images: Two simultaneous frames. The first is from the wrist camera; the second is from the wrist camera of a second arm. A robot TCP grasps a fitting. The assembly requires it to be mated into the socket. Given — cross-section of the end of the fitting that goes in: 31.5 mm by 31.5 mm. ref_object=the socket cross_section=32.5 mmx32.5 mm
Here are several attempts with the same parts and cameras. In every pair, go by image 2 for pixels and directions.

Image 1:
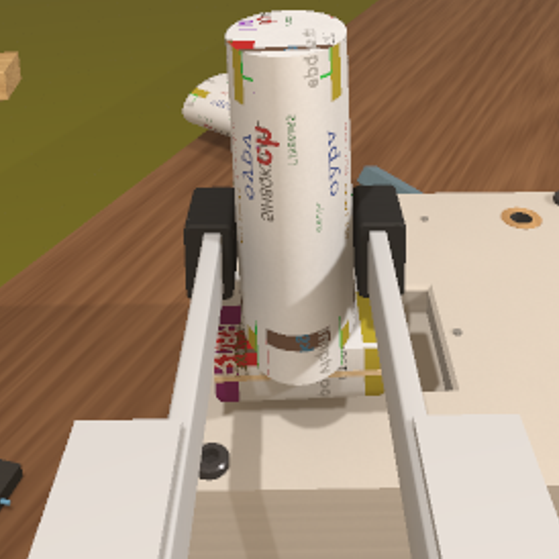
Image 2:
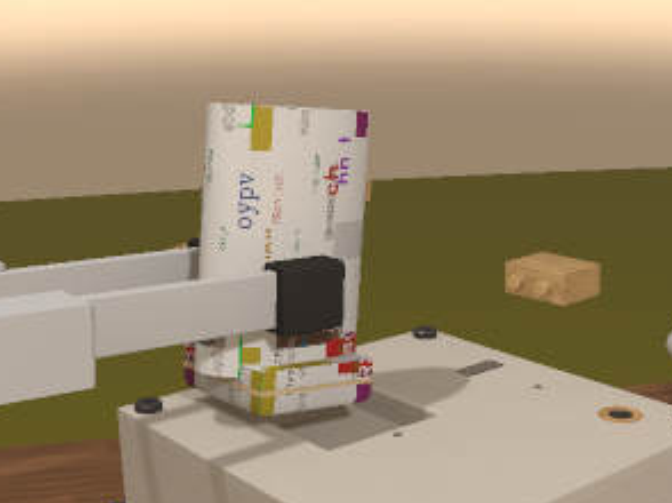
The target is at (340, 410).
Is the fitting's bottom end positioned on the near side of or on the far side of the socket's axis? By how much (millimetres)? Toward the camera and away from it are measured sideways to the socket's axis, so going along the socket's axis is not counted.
far side, 5.9 mm
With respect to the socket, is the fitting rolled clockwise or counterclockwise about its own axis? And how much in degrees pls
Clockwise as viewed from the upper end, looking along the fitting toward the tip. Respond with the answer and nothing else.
0°
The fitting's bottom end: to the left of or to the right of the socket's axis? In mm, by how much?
left, 15.0 mm
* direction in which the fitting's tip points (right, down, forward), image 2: [-0.07, 0.99, 0.14]

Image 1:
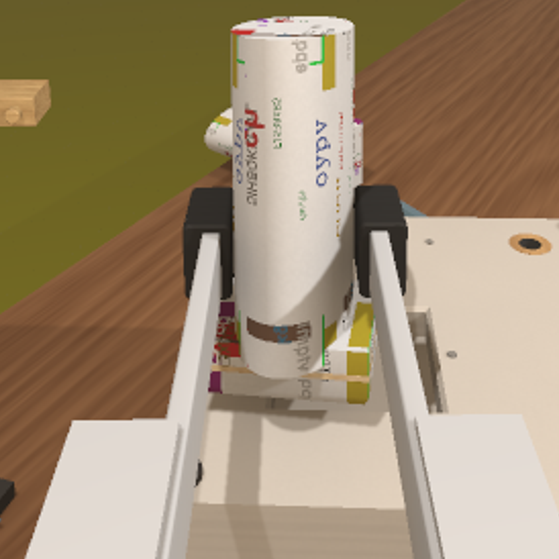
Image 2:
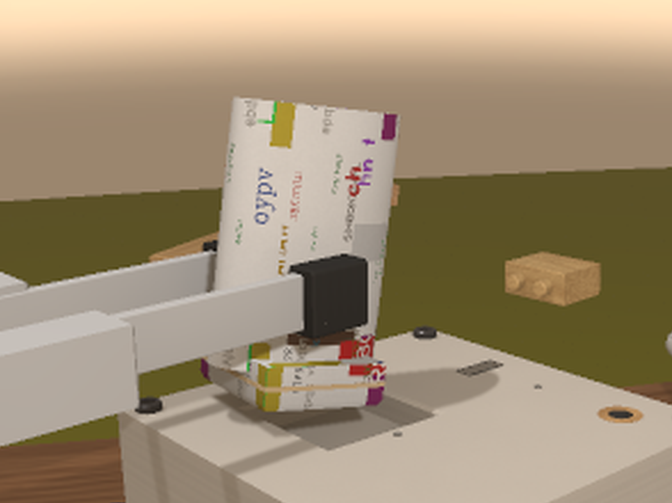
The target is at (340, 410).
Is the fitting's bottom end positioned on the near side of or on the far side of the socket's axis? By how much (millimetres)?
far side, 5.9 mm
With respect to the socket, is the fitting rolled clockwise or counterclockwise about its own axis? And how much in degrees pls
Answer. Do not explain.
clockwise, 6°
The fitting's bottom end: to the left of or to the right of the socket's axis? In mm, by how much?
left, 11.9 mm
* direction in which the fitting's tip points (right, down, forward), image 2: [-0.12, 0.98, 0.14]

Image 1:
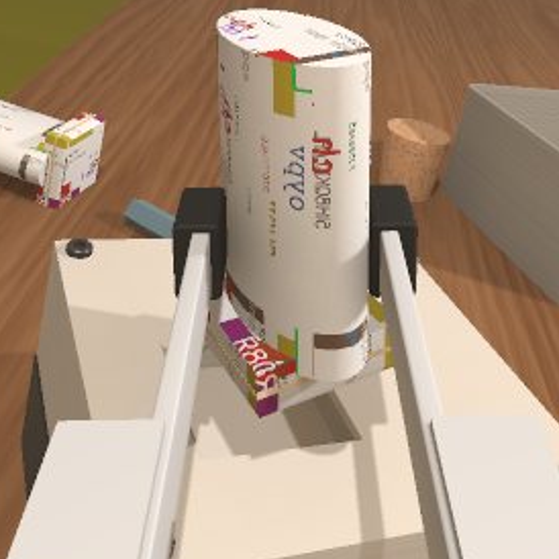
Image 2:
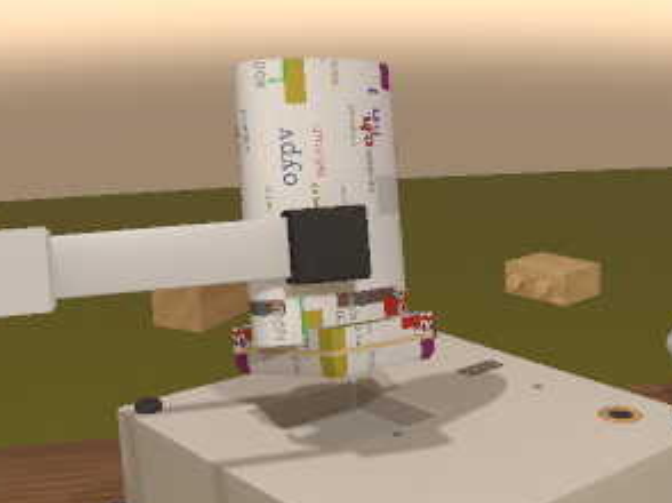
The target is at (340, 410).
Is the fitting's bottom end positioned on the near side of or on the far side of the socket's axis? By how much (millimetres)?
near side, 5.7 mm
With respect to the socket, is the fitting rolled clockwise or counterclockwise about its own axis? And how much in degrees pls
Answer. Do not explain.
counterclockwise, 7°
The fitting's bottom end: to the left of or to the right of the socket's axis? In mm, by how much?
left, 0.9 mm
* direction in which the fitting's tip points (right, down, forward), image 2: [0.07, 1.00, 0.05]
